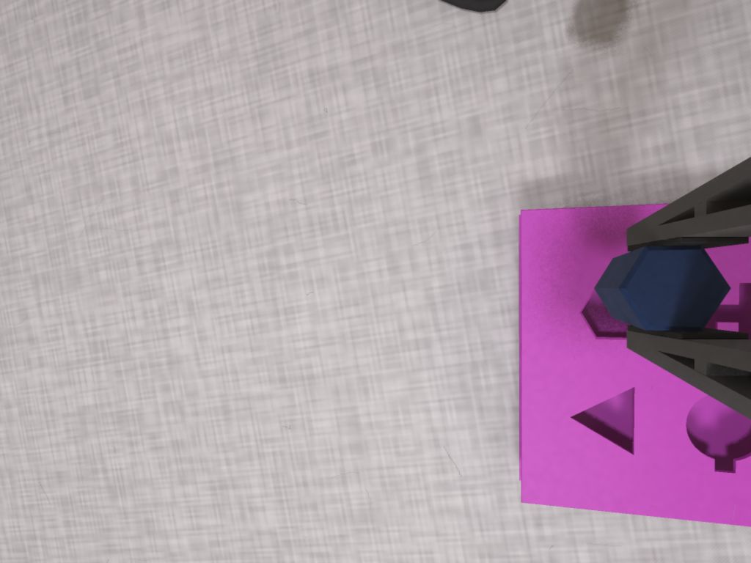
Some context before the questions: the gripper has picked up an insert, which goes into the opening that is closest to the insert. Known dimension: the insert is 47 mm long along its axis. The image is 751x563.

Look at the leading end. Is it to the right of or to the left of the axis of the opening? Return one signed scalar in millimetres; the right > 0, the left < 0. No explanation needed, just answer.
-1.8
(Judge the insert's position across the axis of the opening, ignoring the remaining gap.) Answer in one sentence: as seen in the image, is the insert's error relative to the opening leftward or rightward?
Its error is leftward.
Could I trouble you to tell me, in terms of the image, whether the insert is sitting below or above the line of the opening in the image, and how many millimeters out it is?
Above, 11.0 mm
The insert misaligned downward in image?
No
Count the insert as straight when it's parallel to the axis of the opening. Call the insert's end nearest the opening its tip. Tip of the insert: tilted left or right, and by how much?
Right by 3°
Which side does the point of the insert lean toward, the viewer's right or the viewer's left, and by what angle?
The viewer's right, 3°
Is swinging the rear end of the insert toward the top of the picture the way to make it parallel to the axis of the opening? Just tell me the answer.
No
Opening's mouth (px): (613, 312)
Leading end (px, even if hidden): (631, 288)
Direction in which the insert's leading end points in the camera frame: [0.31, 0.00, 0.95]
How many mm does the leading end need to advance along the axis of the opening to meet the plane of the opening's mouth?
Unclear when looking along the axis: roughly 28 to 49 mm. A look from the side would help.
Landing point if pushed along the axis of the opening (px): (608, 283)
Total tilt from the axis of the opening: 4 degrees
